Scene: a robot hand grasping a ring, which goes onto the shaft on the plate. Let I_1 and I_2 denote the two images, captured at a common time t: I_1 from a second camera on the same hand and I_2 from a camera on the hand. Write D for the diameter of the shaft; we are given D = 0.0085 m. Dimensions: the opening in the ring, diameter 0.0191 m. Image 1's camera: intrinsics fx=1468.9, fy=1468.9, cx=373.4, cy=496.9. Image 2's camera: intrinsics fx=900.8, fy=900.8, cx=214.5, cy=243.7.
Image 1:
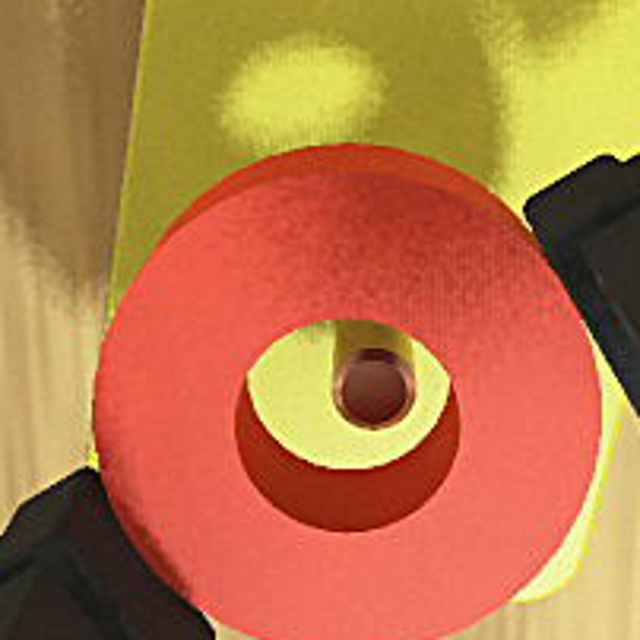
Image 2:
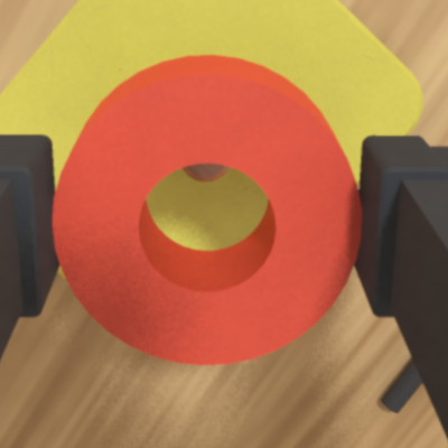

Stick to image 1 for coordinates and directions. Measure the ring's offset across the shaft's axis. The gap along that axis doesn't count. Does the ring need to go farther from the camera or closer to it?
Farther from the camera, by 3.4 mm.
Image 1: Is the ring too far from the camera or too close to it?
Too close to the camera, by 3.4 mm.
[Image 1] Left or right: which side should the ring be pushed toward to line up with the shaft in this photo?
right
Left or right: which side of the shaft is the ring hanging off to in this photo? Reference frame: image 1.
left
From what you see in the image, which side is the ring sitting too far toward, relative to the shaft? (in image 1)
The left
